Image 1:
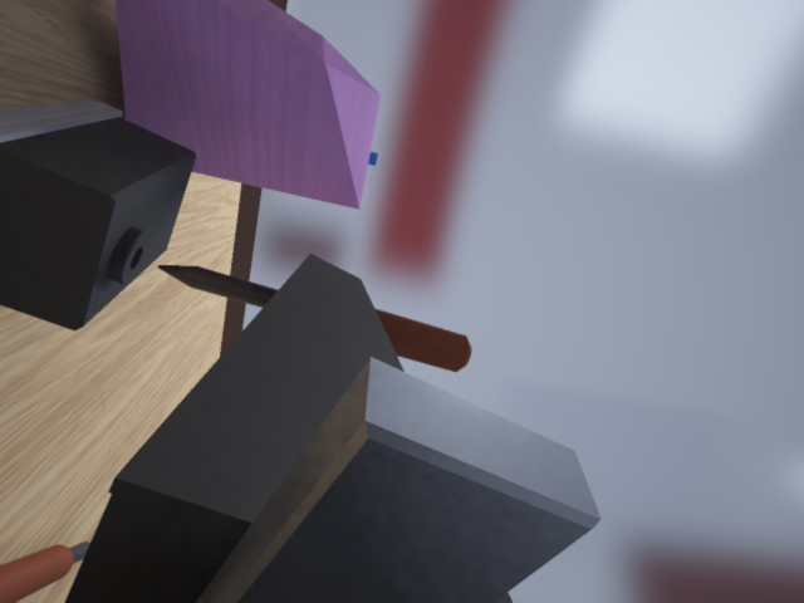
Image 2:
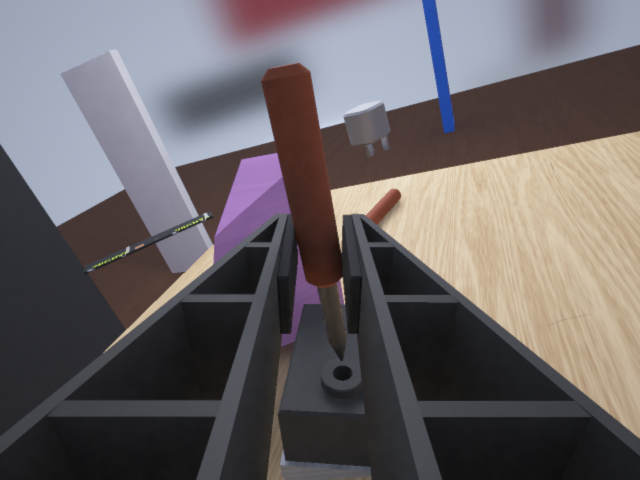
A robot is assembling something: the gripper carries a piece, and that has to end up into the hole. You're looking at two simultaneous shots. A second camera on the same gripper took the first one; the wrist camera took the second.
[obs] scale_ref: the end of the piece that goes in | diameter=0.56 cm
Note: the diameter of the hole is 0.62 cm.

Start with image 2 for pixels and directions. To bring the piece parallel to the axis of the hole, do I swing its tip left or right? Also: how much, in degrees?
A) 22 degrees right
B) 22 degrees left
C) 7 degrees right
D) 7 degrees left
D
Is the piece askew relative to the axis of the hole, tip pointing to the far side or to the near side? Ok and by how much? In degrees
near side, 1 degree
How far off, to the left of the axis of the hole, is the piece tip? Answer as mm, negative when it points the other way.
0
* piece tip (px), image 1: (158, 266)
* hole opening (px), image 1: (136, 258)
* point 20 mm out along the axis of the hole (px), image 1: (217, 290)
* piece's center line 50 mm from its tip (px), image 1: (353, 322)
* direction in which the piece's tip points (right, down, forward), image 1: [-0.93, -0.29, -0.21]
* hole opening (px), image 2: (342, 372)
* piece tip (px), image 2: (341, 360)
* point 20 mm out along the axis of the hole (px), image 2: (340, 322)
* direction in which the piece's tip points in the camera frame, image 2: [0.17, 0.88, 0.44]
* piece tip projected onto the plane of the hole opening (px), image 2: (342, 372)
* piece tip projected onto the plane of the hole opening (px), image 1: (136, 257)
